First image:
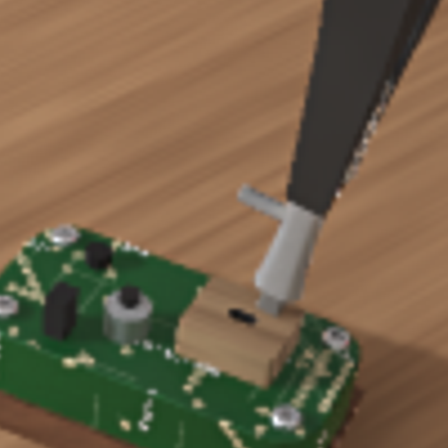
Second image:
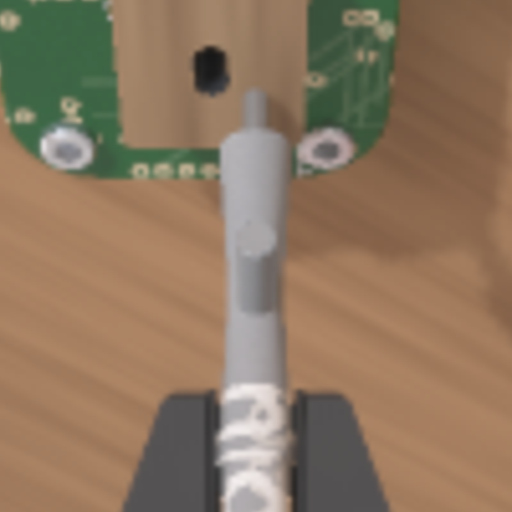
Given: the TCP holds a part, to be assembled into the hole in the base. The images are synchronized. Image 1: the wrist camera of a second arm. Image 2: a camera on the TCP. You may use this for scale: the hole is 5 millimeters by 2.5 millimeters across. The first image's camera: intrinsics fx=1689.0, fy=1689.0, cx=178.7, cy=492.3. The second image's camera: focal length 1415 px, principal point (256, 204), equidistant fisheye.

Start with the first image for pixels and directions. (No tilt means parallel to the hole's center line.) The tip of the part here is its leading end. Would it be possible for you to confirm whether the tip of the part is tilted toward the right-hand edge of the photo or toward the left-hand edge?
It is tilted toward the left-hand edge.
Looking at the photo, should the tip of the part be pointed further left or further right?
It should be pointed further right.
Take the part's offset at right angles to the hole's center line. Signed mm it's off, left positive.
-4 mm
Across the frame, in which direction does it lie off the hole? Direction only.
right
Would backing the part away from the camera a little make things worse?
Yes
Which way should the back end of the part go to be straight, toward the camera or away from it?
Away from the camera, by 2.3°.
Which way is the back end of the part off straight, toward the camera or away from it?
Toward the camera, by 2.3°.
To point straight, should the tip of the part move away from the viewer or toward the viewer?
toward
